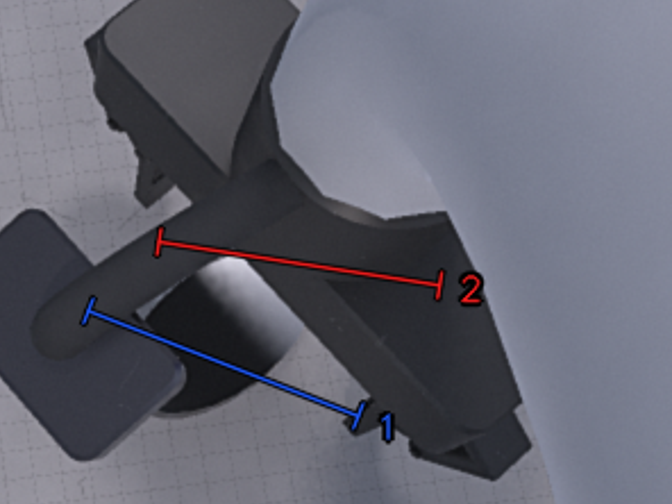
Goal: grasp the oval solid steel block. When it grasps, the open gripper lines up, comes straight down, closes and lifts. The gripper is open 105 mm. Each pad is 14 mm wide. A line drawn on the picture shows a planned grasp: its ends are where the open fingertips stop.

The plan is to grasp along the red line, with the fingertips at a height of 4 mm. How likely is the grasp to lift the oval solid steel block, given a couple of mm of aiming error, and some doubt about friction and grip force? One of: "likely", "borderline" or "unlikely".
unlikely
